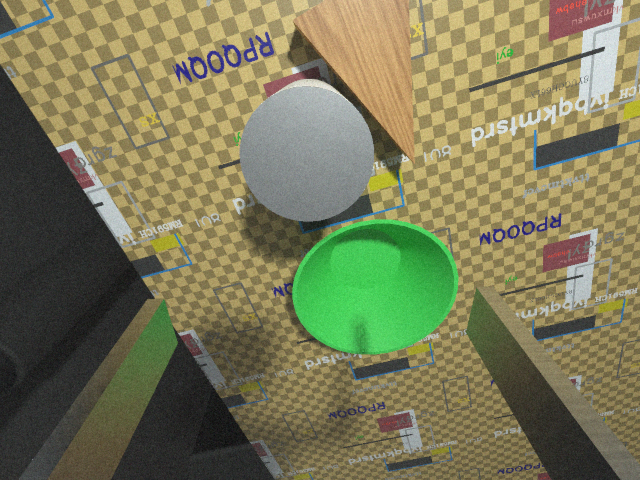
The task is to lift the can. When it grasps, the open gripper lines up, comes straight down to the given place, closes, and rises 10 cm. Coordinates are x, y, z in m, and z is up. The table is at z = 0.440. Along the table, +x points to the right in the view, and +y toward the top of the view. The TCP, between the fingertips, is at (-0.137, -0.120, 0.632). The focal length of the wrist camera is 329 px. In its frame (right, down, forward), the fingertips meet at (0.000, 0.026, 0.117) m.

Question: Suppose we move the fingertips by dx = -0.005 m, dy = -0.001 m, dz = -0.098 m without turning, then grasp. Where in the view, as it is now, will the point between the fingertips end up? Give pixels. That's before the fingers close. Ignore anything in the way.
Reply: (309, 209)

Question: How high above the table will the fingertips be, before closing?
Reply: 0.094 m

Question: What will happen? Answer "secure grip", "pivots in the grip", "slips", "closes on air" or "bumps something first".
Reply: slips

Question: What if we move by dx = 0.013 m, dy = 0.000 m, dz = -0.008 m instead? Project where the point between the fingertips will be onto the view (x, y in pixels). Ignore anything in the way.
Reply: (355, 299)

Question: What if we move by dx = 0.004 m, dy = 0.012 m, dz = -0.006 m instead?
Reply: (333, 275)
